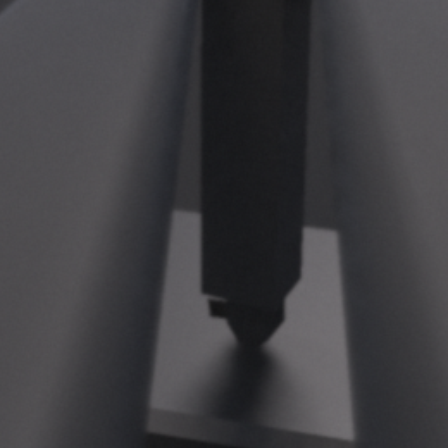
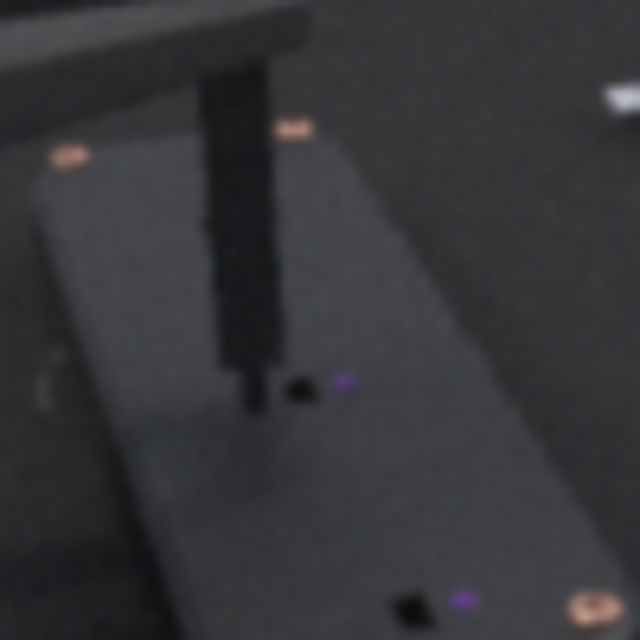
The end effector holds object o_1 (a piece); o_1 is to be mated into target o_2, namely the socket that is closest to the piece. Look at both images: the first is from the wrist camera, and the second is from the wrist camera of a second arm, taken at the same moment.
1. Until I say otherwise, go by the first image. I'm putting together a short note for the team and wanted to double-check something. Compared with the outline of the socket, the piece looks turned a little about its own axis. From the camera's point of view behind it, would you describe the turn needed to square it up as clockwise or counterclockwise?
Counterclockwise

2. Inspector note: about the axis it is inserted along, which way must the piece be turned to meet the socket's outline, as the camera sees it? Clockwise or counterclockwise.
counterclockwise

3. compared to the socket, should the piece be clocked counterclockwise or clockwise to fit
counterclockwise

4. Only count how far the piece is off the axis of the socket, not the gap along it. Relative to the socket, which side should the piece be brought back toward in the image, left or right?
Left

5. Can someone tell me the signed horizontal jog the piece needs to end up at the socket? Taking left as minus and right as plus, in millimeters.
-1.5 mm

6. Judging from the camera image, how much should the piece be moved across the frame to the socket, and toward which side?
1.5 mm toward the left

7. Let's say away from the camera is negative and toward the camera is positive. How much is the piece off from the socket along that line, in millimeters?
+5.6 mm

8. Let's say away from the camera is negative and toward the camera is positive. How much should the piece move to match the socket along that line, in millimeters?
-5.6 mm

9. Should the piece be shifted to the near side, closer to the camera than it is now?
No
